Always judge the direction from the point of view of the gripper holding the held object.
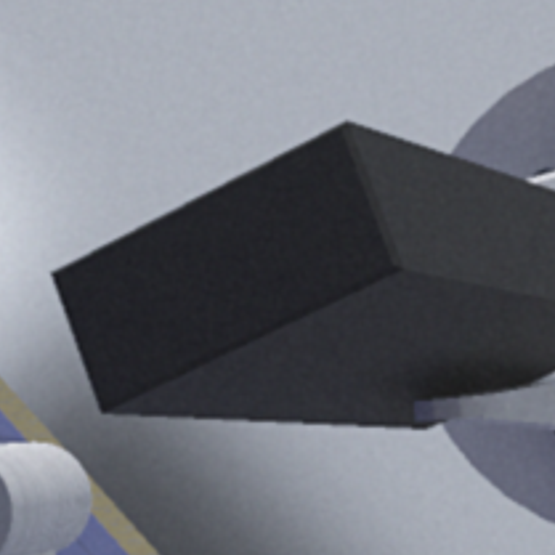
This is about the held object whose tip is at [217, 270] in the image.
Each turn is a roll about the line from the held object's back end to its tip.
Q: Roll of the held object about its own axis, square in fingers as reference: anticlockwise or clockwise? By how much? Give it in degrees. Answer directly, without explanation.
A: Clockwise, 18°
